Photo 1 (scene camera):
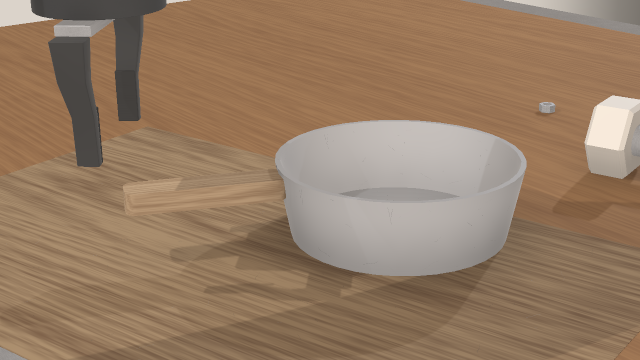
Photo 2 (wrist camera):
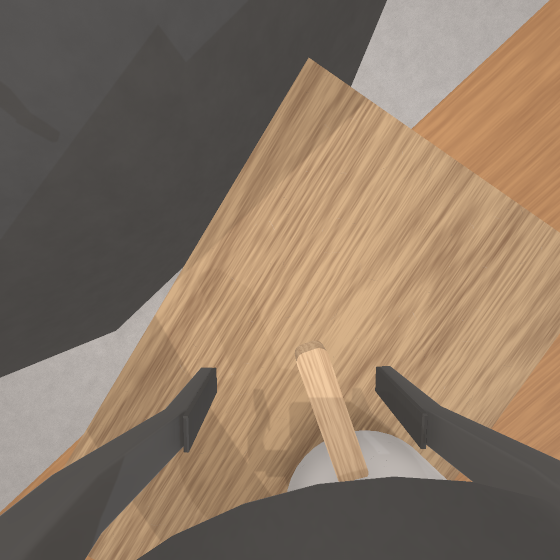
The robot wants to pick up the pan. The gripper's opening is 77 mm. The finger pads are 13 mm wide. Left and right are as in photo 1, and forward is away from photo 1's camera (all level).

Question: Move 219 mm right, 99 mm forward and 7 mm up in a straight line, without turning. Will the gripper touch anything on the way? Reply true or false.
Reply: false
